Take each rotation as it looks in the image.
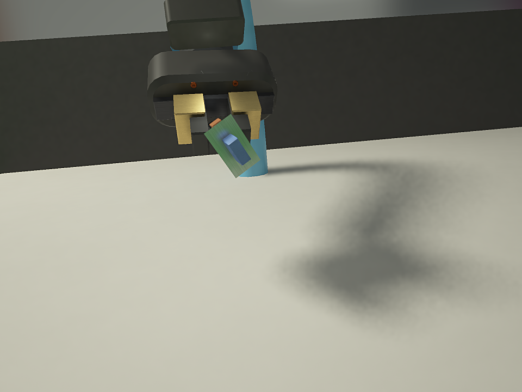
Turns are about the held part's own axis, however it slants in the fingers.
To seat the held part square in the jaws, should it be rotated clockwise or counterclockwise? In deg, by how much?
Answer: 31° clockwise

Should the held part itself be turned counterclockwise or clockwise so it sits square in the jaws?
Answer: Clockwise
